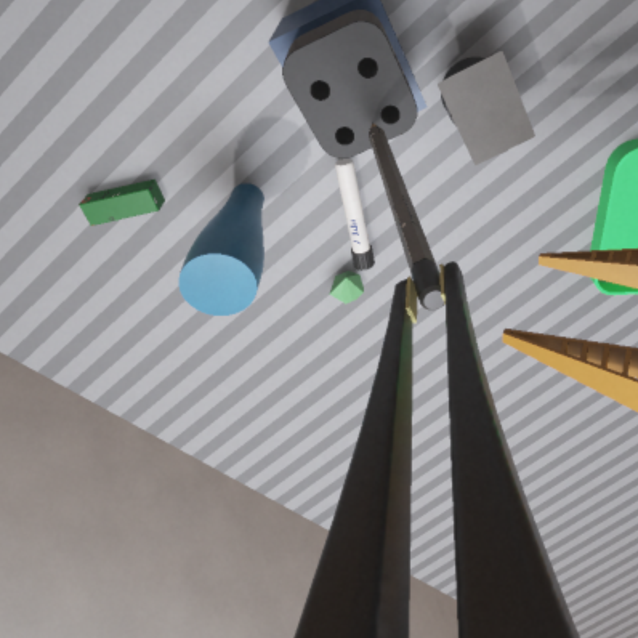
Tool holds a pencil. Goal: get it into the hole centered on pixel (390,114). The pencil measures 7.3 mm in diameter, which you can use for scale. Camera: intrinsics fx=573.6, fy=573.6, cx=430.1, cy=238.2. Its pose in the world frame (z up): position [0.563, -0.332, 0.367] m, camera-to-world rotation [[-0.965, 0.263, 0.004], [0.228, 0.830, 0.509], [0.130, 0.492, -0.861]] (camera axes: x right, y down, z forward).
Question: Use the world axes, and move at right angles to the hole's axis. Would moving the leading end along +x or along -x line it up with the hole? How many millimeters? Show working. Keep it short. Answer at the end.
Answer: Move right ≈ 8.9 mm, along [-0.99, 0.10, 0.00]
Move farther from the camera ≈ -2.6 mm, along [0.10, 0.99, 0.00]
x: 8.9 × -0.99 + -2.6 × 0.1 = -9.1 mm
=> -x, 9.1 mm

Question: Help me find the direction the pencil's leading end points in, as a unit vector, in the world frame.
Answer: [0.06, 0.01, -1.00]

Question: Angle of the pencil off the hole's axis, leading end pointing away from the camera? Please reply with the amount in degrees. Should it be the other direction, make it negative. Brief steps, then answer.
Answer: If it were straight, the pencil would be seen about 18° from end-on
It's seen about 18° from end-on
Its tail end leans 18 - 18 = 0°
=> 0

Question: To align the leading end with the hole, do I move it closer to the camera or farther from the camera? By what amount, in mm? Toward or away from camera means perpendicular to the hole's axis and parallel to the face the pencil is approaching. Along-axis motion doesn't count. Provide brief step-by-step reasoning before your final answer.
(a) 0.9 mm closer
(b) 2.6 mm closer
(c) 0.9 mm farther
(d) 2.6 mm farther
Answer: Leading end at (372, 123), hole at (390, 114)
Gap along the axis ≈ 0.2 mm
Pushed straight in, it lands at (372, 123)
Its miss has a component of 5.5 px farther from the camera
Scale that way ≈ 2.09 px/mm
Offset = 5.5 / 2.09 = 2.6 mm
=> b

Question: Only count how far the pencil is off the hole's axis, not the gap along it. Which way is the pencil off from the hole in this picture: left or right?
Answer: left

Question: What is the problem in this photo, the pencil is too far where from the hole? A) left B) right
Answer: A

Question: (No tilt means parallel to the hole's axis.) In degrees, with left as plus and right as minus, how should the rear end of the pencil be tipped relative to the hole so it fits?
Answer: +4°
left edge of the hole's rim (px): (380, 116)
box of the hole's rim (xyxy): [380, 105, 400, 124]
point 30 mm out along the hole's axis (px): (395, 136)
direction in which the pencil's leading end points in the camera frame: [-0.19, -0.47, 0.86]
